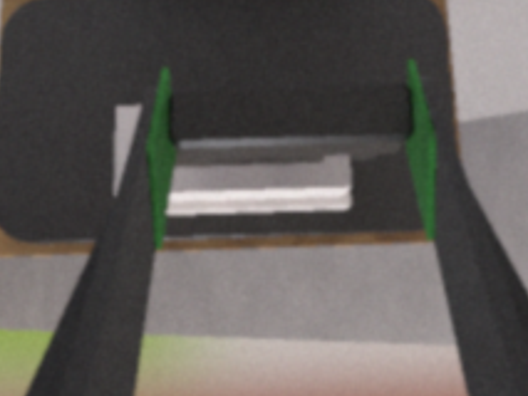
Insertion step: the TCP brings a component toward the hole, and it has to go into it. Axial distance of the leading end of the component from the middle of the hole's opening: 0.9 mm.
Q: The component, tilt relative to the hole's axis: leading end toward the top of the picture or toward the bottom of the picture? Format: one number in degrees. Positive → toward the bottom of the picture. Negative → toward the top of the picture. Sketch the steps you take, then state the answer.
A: Leading end at [286, 146]
30 mm back along its center line: [289, 123]
If it were straight, that would be at [291, 124]
The difference has a component of 1.5 px toward the top of the picture
At about 5.81 px/mm, that's 1.5 / 5.81 = 0.3 mm
Its rear end leans asin(0.3 / 30) = 1° that way, so its leading end points toward the bottom of the picture
Answer: 1
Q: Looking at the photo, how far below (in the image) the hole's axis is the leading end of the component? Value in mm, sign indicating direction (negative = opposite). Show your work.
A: Leading end at [286, 146], hole at [232, 146]
Gap along the axis ≈ 0.9 mm
Pushed straight in, it lands at [285, 146]
Its miss has a component of 0.0 px toward the bottom of the picture
Scale that way ≈ 5.02 px/mm
Offset = 0.0 / 5.02 = 0.0 mm
Answer: 0.0
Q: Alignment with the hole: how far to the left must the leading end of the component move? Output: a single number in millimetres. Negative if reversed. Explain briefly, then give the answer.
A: Leading end at [286, 146], hole at [232, 146]
Gap along the axis ≈ 0.9 mm
Pushed straight in, it lands at [285, 146]
Its miss has a component of 53.3 px to the right
Scale that way ≈ 4.93 px/mm
Offset = 53.3 / 4.93 = 10.8 mm
Answer: 10.8
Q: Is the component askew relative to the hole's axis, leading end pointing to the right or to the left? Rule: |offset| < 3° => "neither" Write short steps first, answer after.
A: Leading end at [286, 146]
30 mm back along its center line: [289, 123]
If it were straight, that would be at [291, 124]
The difference has a component of 1.9 px to the left
At about 5.74 px/mm, that's 1.9 / 5.74 = 0.3 mm
Its rear end leans asin(0.3 / 30) = 1° that way, so its leading end points to the right
Answer: neither
